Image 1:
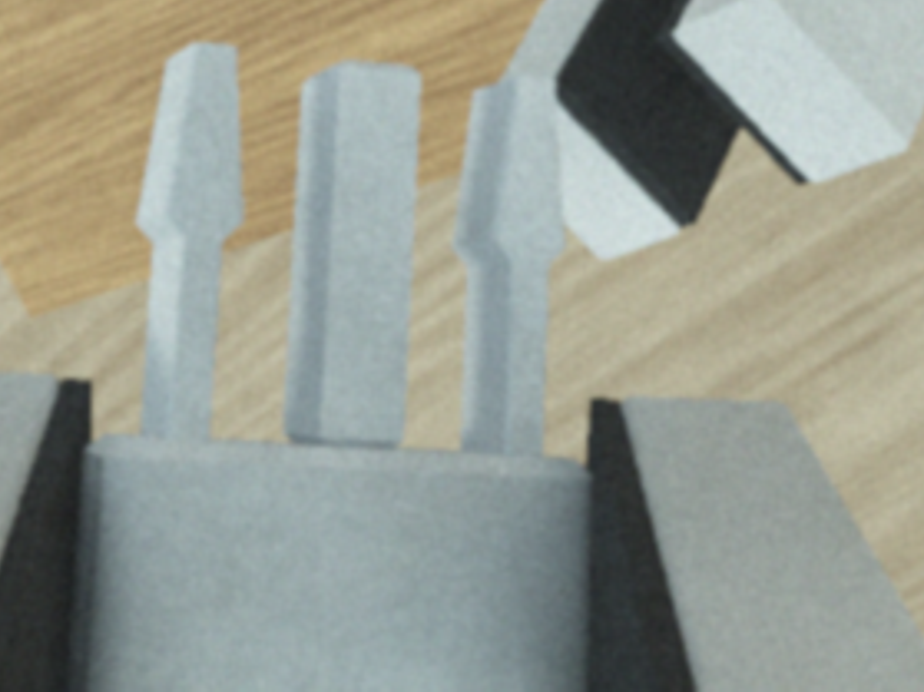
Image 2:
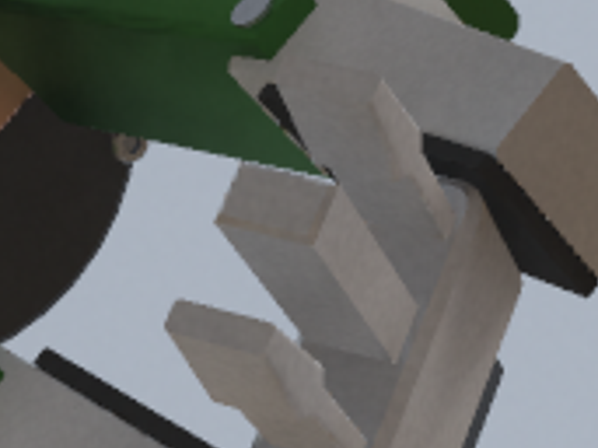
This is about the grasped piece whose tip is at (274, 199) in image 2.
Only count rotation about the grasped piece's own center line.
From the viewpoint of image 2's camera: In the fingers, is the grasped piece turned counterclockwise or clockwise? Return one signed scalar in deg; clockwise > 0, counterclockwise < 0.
-17
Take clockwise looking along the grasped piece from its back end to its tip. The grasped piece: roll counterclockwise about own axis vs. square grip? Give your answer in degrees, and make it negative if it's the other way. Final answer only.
-17
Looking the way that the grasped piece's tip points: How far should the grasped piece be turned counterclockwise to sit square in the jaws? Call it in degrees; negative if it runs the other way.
17
